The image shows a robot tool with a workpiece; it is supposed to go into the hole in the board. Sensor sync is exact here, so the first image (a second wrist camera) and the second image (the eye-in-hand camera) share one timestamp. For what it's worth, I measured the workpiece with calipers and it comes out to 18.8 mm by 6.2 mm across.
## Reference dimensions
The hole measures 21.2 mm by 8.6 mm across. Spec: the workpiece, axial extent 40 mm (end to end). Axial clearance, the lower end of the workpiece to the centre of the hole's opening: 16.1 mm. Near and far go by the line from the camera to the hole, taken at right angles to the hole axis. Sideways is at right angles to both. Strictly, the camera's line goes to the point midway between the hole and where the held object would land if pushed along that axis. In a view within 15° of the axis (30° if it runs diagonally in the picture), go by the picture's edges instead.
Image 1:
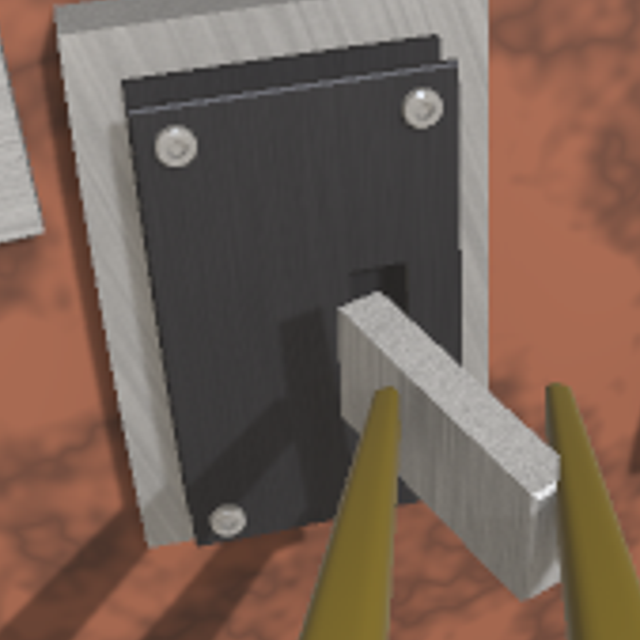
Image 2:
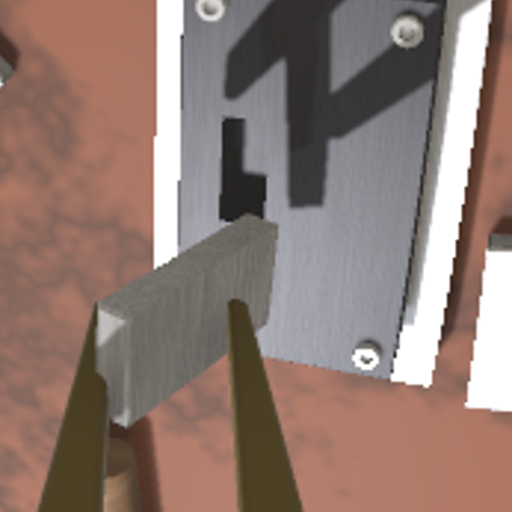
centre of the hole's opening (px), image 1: (381, 327)
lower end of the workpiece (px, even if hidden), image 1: (357, 352)
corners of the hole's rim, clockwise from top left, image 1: (349, 272), (407, 261), (412, 379), (356, 390)
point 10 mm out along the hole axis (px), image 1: (400, 367)
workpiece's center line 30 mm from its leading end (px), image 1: (498, 491)
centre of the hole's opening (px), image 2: (243, 173)
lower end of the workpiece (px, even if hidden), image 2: (259, 267)
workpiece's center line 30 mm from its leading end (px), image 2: (152, 340)
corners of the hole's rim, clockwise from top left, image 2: (222, 115), (270, 122), (263, 227), (218, 220)
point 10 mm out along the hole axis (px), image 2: (229, 199)
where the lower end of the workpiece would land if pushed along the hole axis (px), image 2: (280, 221)
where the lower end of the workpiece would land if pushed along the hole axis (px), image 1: (328, 287)
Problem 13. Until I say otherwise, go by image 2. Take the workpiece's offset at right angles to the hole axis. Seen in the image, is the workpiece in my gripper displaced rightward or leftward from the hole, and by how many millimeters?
Rightward, 9.8 mm
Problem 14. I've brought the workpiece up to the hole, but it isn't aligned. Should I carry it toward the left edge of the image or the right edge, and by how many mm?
The left edge, 9.8 mm
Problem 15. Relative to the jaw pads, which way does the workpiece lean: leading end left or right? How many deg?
right, 36°
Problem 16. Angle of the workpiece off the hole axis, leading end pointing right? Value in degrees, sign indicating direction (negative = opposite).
+19
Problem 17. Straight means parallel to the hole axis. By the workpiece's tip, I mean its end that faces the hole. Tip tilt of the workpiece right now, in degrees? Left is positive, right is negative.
-19°
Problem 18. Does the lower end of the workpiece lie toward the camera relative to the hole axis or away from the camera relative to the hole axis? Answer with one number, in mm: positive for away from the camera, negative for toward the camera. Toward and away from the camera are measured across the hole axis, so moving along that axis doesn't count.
+5.7
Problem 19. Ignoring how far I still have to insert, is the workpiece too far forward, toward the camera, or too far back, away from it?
It's too far back.
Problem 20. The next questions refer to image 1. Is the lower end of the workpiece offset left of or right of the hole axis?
left
